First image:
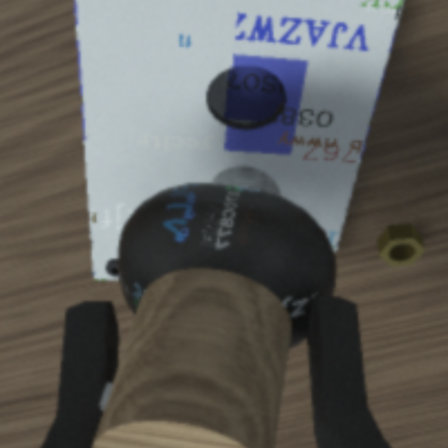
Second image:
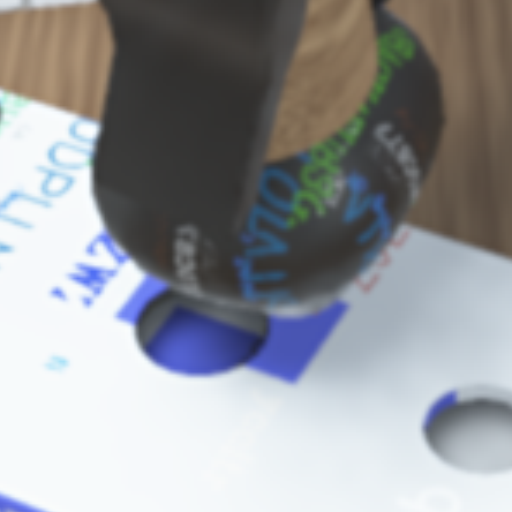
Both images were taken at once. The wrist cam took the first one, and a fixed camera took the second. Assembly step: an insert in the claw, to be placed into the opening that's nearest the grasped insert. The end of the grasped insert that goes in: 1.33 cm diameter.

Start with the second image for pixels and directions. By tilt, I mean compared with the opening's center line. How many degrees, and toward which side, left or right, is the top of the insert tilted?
7 degrees, left

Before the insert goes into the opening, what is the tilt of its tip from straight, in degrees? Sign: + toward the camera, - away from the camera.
-8°

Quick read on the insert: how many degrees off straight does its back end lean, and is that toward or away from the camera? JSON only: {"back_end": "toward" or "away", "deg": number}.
{"back_end": "toward", "deg": 8}

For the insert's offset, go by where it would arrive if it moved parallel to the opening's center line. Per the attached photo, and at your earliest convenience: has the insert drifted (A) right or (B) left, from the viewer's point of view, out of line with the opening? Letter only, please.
A

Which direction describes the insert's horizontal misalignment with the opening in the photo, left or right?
Right

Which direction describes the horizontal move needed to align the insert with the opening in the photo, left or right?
Left

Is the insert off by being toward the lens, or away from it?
Toward the lens, 5.1 mm.

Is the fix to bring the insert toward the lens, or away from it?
Away from the lens, 5.1 mm.
